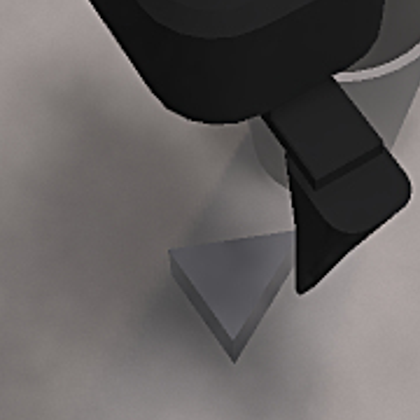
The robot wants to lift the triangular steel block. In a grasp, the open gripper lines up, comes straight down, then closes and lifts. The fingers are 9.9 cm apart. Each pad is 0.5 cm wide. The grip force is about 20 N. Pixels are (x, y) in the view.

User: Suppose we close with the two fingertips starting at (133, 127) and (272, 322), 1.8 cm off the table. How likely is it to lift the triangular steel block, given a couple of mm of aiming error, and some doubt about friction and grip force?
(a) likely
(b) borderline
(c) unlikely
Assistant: b
